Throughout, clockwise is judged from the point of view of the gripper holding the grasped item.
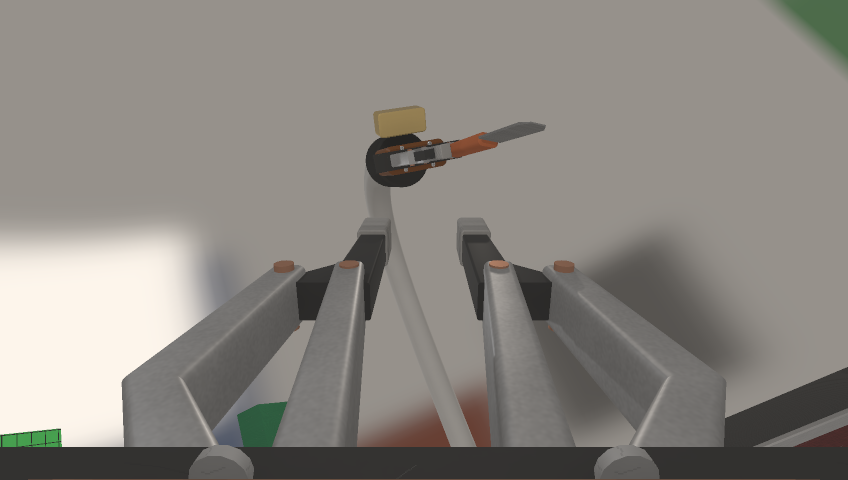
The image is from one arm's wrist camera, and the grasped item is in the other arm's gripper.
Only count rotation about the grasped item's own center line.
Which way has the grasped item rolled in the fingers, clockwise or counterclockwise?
Counterclockwise
